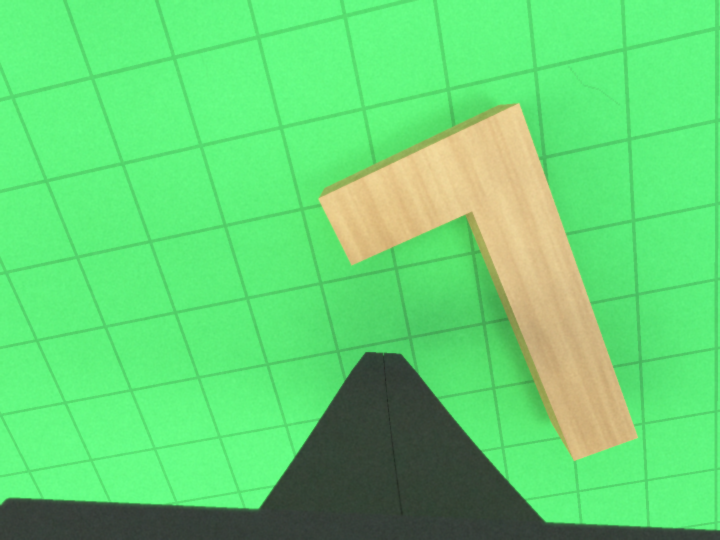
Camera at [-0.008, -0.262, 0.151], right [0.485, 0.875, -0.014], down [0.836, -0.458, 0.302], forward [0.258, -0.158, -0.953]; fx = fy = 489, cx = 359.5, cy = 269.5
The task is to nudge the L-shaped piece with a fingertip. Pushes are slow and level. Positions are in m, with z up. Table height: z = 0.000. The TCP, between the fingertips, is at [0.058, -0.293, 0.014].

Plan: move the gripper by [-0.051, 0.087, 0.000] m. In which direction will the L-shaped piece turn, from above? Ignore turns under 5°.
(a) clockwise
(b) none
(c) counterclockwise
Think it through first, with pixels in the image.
The push goes from [382, 358] to [587, 57].
In the image, it goes mostly up.
The center of mass is at [503, 268]. Projected to the push's height, it's at [507, 272].
The push's line passes left of the center of mass.
Pushing up, left of the center of mass, turns it clockwise.
Answer: a
